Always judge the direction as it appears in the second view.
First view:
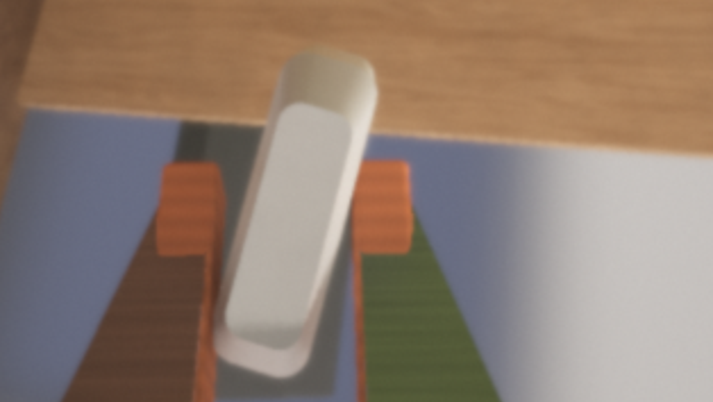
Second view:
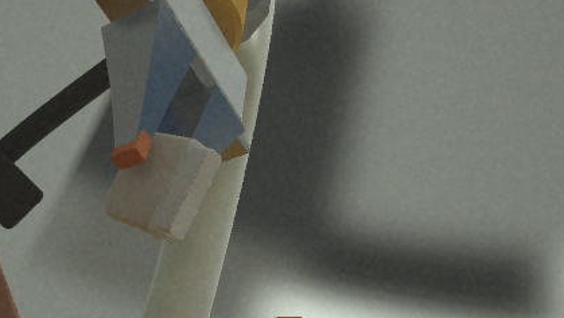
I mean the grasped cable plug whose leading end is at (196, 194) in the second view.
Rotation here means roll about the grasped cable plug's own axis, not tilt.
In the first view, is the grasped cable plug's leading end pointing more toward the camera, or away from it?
Away
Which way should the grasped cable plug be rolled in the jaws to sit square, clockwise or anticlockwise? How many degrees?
Clockwise, 16°
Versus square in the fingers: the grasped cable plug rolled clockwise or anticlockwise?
Anticlockwise
